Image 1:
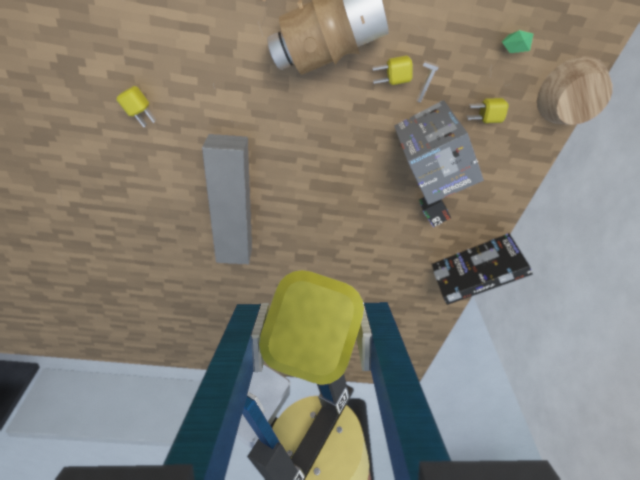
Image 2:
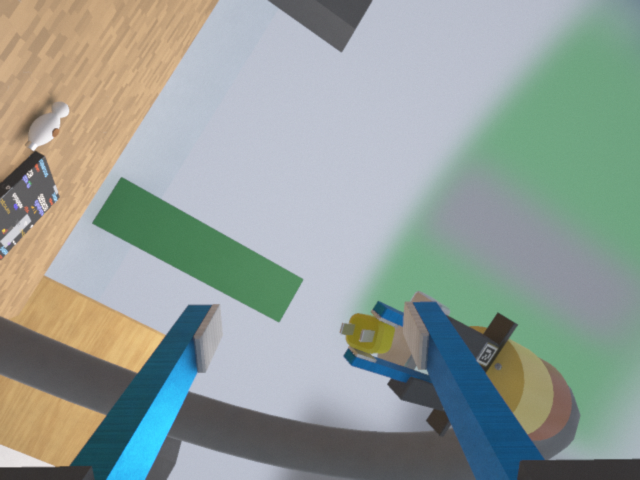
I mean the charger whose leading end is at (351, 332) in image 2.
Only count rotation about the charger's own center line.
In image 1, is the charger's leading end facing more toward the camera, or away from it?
Away

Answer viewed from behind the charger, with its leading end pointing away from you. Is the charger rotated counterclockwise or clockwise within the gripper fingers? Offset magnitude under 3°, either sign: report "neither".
Clockwise
